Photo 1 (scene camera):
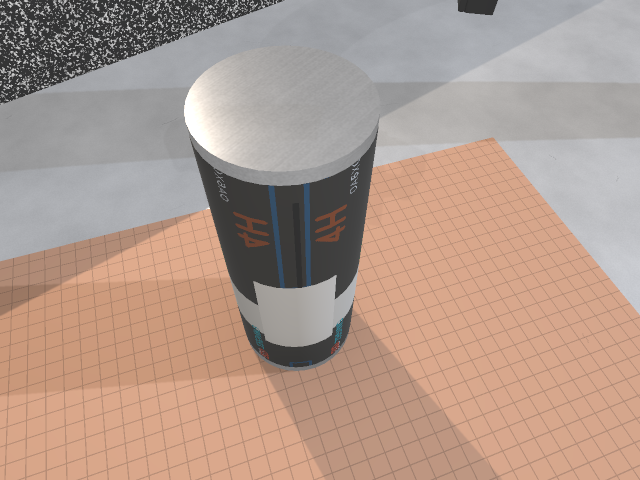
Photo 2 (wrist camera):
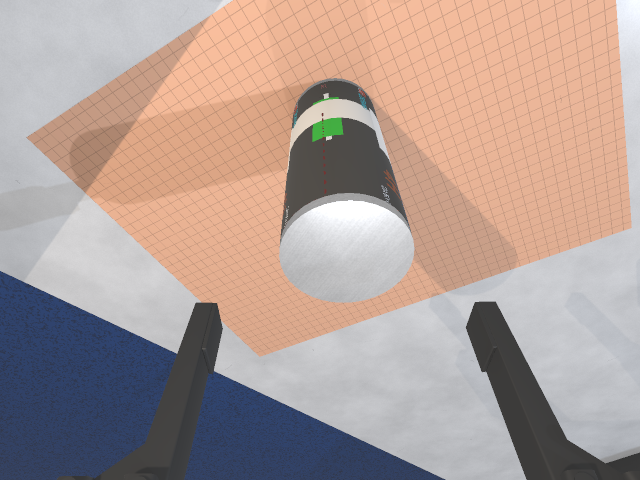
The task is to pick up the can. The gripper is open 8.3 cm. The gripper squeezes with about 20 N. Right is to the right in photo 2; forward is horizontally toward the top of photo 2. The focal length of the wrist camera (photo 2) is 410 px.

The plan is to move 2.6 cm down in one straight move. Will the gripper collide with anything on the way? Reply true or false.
false

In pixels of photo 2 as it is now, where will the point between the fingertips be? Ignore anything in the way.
[341, 262]

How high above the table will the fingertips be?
13.9 cm

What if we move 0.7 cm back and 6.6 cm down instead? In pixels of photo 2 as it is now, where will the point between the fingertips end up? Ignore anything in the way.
[336, 215]

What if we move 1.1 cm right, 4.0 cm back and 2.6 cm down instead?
[362, 329]

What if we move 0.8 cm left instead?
[319, 315]

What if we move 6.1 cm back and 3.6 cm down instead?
[336, 341]

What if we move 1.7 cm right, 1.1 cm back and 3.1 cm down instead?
[380, 273]

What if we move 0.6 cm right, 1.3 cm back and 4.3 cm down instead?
[351, 258]

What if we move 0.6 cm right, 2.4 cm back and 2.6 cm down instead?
[352, 304]

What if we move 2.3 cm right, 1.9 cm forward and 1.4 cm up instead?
[433, 309]
